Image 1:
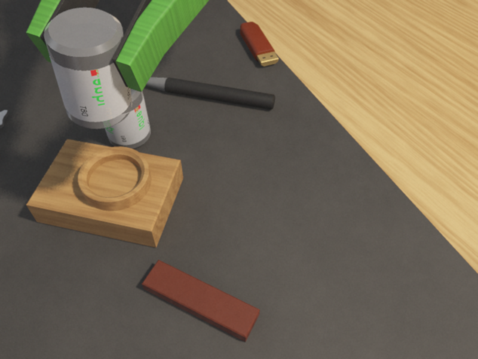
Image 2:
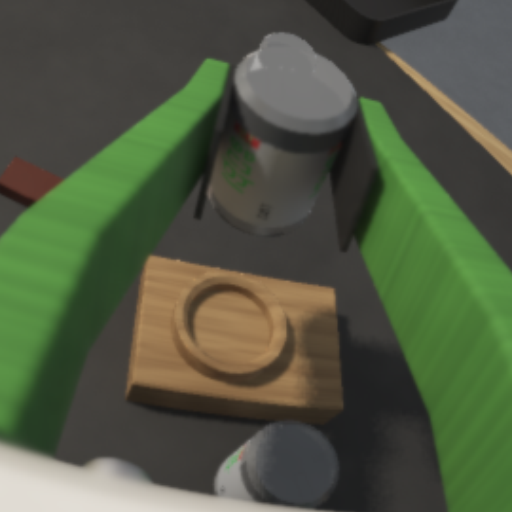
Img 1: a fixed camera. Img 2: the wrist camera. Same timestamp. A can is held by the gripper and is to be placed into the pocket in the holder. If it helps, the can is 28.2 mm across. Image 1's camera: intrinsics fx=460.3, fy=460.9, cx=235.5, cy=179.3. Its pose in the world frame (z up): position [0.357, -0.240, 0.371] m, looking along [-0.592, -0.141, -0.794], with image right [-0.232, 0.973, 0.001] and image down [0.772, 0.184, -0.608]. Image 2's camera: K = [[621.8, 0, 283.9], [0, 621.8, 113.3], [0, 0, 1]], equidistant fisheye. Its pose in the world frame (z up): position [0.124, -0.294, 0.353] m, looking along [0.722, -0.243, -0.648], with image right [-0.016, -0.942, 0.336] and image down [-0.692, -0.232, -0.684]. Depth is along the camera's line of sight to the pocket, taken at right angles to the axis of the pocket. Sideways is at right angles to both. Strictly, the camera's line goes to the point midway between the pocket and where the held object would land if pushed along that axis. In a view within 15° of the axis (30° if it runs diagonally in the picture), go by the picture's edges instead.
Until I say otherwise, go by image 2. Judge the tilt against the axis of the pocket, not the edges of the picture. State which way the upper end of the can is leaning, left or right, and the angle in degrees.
Left, 5 degrees
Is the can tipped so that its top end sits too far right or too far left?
left
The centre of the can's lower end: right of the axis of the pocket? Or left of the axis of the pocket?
Left
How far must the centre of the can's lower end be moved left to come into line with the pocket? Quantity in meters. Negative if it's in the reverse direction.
-0.0115
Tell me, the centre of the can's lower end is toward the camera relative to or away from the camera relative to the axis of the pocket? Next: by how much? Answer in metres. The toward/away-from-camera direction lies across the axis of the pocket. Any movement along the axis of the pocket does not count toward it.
Away, 0.0026 m
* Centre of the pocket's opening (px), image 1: [113, 172]
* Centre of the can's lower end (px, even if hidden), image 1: [100, 107]
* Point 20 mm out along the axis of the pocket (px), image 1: [105, 148]
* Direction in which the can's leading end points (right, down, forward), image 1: [-0.09, 0.58, 0.81]
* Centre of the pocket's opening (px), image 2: [232, 319]
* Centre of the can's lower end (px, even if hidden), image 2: [258, 197]
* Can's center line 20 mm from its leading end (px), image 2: [276, 147]
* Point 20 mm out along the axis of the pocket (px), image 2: [250, 292]
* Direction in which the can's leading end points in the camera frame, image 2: [-0.25, 0.71, 0.66]
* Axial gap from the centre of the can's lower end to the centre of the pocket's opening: 0.0573 m
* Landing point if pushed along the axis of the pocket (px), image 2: [206, 296]
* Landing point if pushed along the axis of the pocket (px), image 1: [124, 185]
